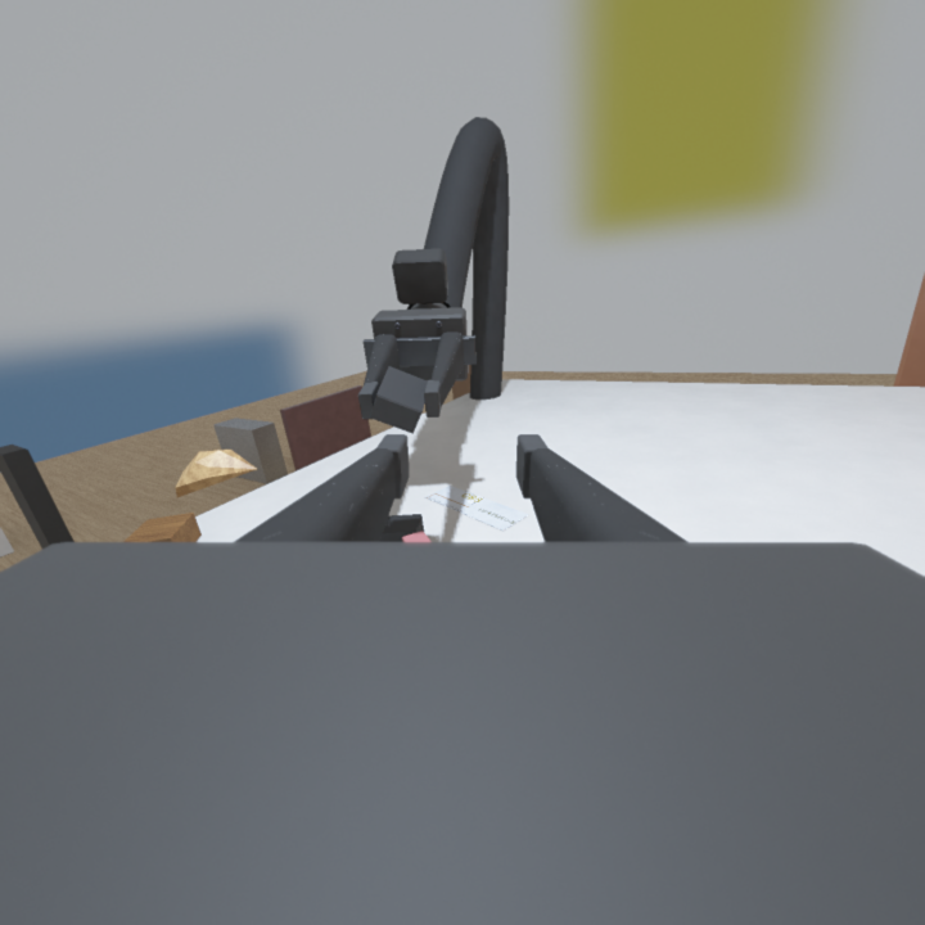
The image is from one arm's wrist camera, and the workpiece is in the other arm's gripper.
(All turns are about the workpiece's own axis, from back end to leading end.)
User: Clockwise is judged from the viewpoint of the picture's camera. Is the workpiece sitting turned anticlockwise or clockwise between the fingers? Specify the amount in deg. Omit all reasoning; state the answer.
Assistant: 25° clockwise
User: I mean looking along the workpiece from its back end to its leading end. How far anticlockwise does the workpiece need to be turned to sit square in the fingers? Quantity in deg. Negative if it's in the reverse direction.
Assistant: -25
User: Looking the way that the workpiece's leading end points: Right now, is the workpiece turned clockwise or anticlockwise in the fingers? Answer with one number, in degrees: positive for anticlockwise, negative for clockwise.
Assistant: +25
